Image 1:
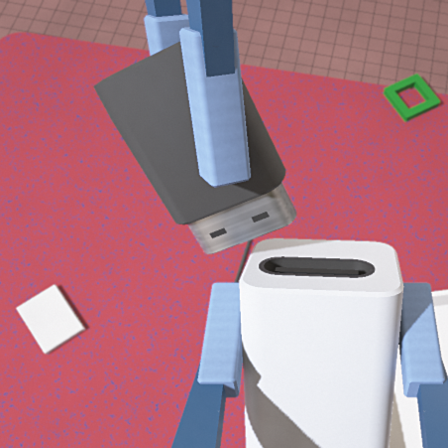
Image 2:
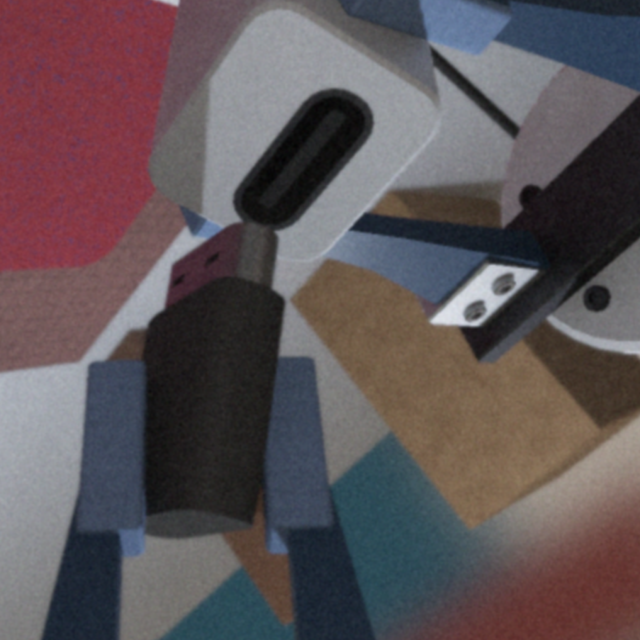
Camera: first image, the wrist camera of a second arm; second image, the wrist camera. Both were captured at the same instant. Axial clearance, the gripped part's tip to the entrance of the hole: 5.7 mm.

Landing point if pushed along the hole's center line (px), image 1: (251, 259)
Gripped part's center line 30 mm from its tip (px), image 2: (187, 476)
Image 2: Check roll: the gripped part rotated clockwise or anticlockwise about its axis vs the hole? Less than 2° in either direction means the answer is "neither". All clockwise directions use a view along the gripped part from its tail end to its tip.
neither
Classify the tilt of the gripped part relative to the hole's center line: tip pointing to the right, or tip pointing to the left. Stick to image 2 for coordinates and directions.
Right
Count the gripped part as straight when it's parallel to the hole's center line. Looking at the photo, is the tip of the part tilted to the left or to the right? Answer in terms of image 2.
To the right.
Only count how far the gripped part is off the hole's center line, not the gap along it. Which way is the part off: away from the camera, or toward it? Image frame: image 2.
away
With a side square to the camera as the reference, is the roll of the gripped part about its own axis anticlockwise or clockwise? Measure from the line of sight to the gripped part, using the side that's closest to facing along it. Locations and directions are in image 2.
Clockwise
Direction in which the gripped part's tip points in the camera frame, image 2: [0.15, -0.94, 0.32]
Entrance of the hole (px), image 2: (300, 164)
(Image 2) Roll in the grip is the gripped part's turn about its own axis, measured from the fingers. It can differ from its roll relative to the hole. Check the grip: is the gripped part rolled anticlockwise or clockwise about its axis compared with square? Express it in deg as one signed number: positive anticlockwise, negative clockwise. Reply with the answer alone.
-29
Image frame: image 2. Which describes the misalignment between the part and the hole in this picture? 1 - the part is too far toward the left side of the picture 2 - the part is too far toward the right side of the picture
1
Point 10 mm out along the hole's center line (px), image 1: (317, 218)
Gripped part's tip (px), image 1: (250, 232)
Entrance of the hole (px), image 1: (316, 266)
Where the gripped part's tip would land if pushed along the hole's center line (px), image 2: (225, 225)
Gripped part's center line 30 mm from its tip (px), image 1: (172, 90)
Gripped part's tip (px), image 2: (223, 252)
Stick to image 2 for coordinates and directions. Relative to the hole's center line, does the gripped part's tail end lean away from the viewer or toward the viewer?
Away
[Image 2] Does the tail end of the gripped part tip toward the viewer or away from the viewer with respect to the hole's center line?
Away
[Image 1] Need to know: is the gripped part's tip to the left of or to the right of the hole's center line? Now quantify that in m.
Left, 0.0131 m
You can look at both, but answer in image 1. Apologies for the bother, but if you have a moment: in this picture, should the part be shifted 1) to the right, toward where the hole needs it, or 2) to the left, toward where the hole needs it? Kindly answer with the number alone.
1
